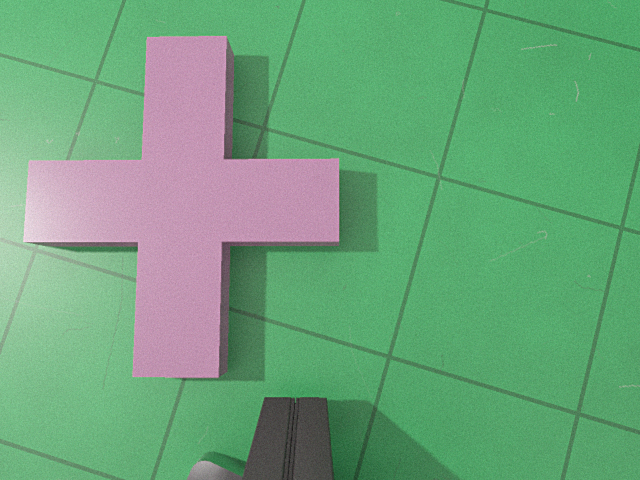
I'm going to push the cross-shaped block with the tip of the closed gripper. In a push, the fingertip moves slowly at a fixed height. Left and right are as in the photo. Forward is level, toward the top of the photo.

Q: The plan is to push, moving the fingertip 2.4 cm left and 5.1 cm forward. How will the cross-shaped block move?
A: It slides along with almost no turn.

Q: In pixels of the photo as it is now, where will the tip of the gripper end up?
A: [209, 225]
